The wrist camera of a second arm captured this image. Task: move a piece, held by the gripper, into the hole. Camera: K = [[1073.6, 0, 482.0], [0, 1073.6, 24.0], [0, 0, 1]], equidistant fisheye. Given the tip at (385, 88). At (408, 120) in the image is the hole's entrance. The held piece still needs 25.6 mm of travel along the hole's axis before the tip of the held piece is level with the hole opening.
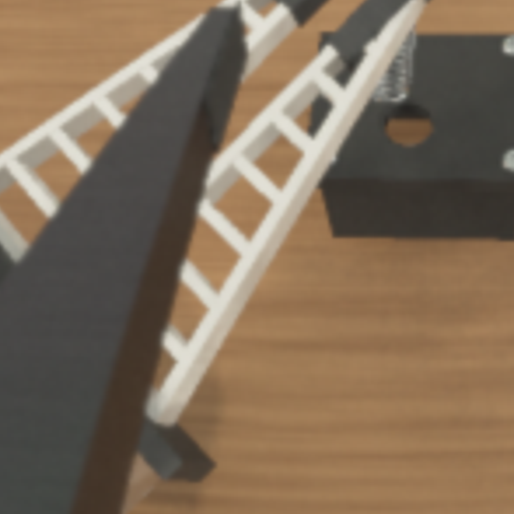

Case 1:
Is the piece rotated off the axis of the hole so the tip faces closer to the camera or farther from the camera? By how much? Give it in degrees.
Hard to tell from this view: somewhere between 42° closer and 8° closer. I'd look again from closer, or from another side.
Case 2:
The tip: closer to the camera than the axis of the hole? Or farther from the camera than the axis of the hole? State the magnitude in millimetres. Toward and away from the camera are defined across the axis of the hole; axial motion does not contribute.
Closer, 7 mm
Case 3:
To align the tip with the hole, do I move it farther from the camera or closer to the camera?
Farther
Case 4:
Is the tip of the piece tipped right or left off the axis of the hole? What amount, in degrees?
Unclear from this view: somewhere between 37° left and 3° left. A closer look or another angle would help.
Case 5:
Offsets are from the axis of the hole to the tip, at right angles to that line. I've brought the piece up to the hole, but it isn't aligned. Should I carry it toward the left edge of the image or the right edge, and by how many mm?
The right edge, 5 mm
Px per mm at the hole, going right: 3.7
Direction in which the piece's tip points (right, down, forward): [-0.12, 0.81, 0.57]
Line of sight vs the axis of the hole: 33°
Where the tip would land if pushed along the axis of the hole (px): (391, 142)
